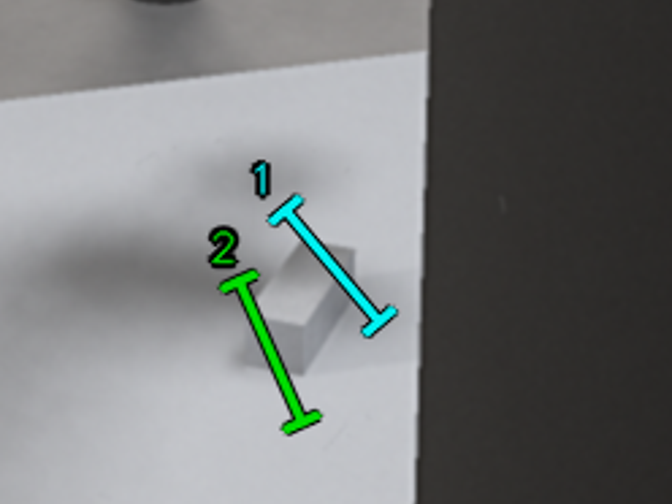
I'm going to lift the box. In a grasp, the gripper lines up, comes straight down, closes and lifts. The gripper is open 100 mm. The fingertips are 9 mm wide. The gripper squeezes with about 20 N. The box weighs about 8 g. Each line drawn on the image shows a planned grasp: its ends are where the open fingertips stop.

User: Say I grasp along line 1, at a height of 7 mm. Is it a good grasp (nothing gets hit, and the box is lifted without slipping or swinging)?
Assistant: No.
